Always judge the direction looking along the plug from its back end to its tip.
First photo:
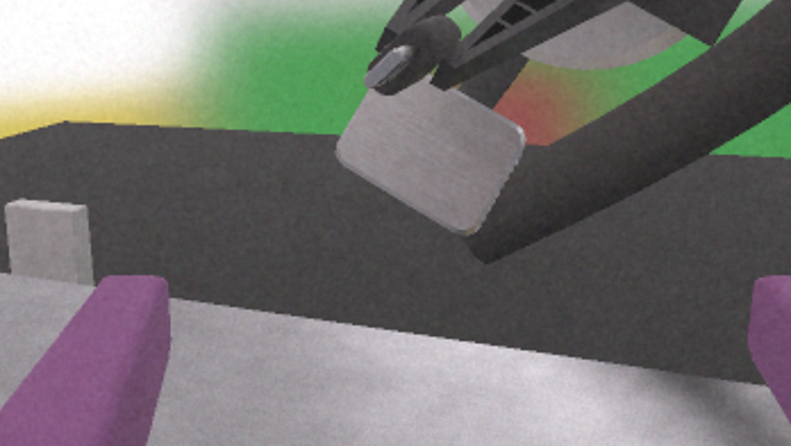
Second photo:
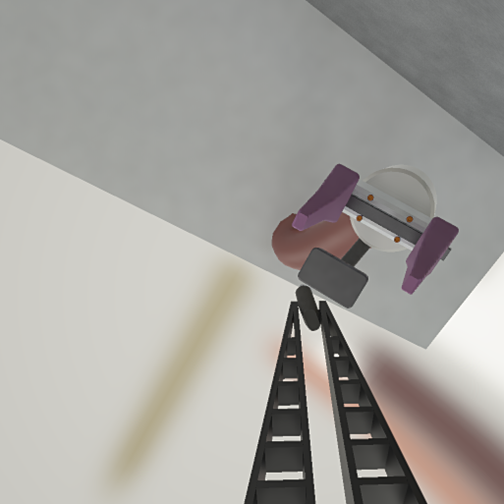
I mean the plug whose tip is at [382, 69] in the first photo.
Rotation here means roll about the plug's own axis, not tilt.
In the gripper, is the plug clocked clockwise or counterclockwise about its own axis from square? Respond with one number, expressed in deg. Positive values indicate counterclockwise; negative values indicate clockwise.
+18.7
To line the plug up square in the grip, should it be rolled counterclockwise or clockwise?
Clockwise
